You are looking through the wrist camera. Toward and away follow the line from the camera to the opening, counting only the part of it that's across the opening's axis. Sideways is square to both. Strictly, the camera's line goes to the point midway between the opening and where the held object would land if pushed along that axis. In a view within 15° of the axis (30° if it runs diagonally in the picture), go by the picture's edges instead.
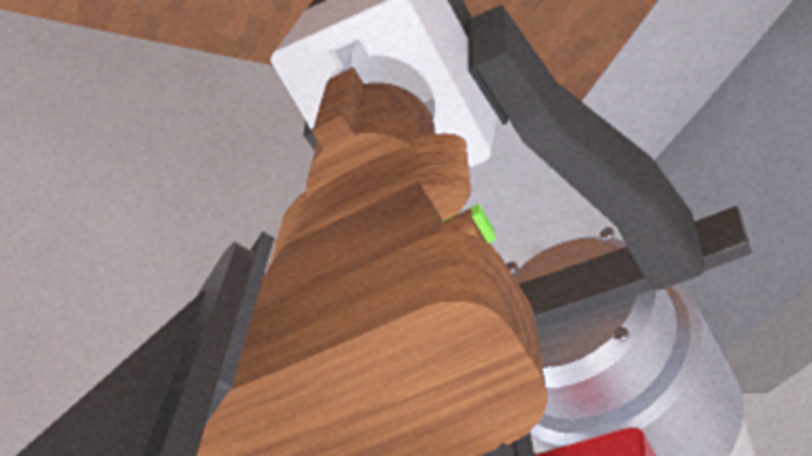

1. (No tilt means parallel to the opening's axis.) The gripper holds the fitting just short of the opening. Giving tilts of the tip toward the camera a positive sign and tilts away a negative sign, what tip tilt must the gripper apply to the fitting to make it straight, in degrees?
+8°
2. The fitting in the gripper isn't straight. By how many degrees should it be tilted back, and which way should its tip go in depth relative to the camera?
8°, tip toward the camera
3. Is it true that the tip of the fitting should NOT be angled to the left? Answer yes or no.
yes
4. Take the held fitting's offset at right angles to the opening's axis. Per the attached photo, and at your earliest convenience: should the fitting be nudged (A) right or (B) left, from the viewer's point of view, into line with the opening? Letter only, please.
B
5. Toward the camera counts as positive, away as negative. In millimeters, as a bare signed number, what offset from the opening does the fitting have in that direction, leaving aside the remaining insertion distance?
2
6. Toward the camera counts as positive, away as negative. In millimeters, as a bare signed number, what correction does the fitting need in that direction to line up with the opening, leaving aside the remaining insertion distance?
-2
